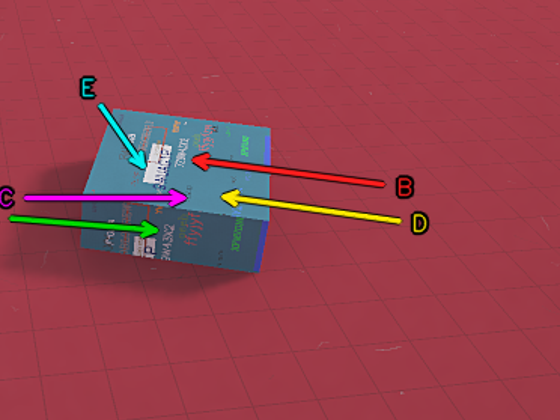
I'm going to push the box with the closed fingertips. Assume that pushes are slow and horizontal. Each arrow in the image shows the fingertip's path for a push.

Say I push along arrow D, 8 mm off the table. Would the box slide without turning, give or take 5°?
Yes.

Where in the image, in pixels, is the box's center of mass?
(180, 184)

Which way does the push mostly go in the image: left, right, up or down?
left

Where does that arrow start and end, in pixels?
From (399, 221) to (224, 196)
